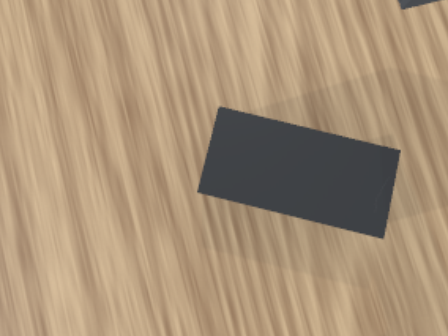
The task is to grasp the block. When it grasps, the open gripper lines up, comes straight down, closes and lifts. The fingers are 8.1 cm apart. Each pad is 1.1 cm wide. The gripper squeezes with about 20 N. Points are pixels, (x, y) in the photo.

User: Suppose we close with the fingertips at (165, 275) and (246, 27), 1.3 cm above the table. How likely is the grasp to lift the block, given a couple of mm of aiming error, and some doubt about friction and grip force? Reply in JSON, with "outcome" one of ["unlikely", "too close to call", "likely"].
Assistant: {"outcome": "too close to call"}
